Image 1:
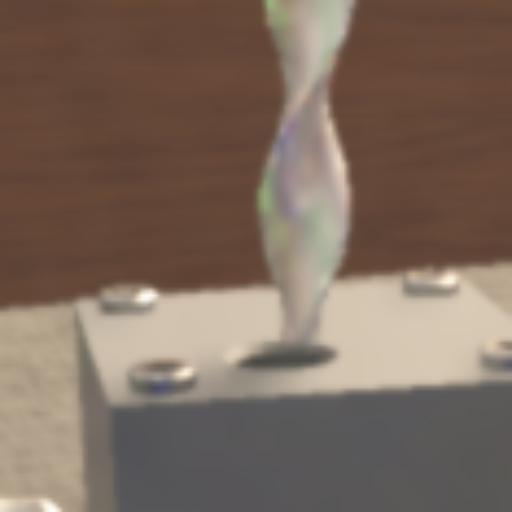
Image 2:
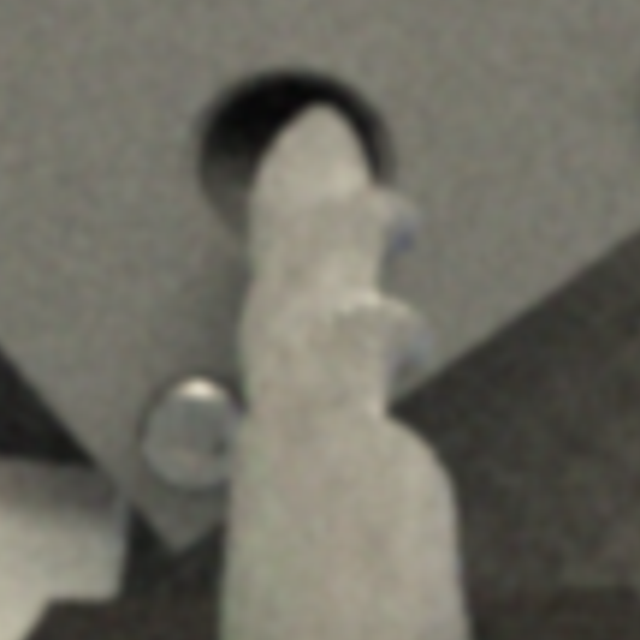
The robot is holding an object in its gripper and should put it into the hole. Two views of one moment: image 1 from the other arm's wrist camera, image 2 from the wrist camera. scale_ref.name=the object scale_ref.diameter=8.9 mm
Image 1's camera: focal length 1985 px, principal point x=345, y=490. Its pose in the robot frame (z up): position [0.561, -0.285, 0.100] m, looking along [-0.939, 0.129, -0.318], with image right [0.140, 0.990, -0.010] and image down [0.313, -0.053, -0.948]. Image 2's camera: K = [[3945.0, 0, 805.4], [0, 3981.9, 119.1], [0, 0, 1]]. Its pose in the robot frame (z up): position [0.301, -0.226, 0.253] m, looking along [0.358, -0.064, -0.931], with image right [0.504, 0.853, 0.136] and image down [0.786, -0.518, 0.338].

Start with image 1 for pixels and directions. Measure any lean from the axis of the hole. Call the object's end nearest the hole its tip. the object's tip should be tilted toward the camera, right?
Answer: no
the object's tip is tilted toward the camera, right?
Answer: yes
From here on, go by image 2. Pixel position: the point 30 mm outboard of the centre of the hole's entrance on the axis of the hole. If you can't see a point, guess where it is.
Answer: x=297, y=392
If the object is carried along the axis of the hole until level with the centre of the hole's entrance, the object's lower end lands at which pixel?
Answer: x=332, y=172
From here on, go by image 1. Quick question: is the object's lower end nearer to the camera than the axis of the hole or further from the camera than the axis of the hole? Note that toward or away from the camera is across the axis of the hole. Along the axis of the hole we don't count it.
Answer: nearer
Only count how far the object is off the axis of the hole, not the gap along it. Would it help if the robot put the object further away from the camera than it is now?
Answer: Yes
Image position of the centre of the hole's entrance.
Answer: x=281, y=355
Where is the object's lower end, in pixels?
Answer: x=301, y=338
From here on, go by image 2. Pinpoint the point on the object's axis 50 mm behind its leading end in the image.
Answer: x=339, y=460
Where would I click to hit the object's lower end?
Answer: x=333, y=185
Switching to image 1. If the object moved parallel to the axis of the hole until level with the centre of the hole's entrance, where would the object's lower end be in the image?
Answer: x=301, y=358
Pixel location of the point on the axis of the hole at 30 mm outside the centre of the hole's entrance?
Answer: x=275, y=54
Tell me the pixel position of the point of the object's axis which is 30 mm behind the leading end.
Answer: x=308, y=32
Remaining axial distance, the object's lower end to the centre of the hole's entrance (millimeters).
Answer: 2.0 mm
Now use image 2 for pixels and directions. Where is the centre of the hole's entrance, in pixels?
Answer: x=289, y=169
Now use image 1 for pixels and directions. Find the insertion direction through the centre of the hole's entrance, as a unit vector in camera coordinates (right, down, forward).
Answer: [0.01, 0.95, 0.32]
